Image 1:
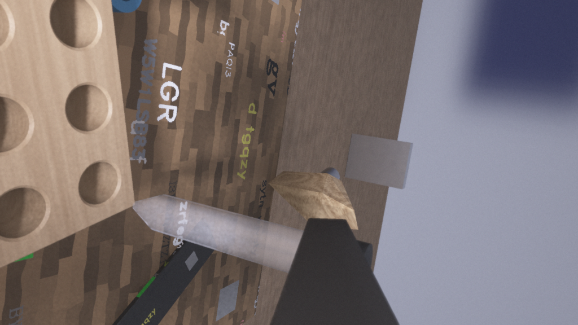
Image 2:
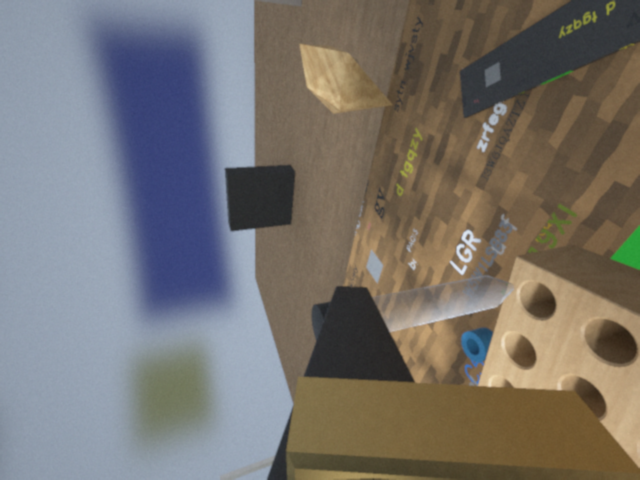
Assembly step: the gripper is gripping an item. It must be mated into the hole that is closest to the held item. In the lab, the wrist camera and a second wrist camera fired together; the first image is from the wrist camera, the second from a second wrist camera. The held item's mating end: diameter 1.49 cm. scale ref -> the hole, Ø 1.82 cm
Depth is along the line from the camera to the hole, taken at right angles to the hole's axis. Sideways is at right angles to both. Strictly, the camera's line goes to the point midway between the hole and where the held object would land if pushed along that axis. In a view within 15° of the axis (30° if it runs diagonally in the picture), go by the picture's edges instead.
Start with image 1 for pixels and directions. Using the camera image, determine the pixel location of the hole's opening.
[101, 183]
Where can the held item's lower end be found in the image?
[136, 205]
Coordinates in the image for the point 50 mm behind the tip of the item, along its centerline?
[237, 234]
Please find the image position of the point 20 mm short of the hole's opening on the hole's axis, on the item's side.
[135, 194]
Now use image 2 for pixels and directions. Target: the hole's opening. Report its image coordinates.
[535, 300]
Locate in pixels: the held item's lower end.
[510, 286]
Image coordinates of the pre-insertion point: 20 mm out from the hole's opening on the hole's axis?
[505, 308]
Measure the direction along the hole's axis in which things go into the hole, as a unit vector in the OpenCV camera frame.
[0.93, -0.13, 0.35]
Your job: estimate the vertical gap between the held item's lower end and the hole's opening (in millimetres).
14 mm
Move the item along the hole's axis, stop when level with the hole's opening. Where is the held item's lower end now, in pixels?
[531, 281]
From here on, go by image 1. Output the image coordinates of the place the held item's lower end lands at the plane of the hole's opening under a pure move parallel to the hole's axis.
[112, 197]
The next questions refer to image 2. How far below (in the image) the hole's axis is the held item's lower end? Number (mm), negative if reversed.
-9
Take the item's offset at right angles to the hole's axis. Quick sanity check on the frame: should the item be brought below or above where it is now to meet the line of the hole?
Below
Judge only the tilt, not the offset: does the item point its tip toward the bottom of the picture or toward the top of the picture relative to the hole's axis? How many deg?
Down, 1.4°
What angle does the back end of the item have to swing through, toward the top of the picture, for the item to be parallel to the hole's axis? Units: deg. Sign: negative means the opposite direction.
-1.4
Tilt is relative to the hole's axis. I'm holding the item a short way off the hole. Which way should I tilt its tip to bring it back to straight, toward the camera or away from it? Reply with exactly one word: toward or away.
away
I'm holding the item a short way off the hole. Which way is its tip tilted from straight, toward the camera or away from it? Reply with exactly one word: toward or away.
toward
